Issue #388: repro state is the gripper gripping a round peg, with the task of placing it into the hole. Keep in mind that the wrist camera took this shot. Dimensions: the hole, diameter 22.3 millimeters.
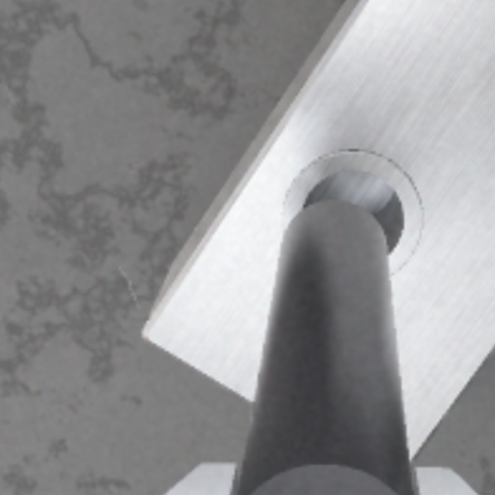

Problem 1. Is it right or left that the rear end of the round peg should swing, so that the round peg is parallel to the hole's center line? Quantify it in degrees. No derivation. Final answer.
0°

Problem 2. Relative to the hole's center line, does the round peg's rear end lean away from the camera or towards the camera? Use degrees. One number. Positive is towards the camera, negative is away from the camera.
-1
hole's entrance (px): (352, 220)
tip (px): (333, 251)
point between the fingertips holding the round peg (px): (325, 482)
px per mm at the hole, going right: 4.7
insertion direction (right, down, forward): [-0.03, -0.24, 0.97]
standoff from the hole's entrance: 17.6 mm
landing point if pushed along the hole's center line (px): (334, 227)
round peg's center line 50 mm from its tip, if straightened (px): (331, 343)
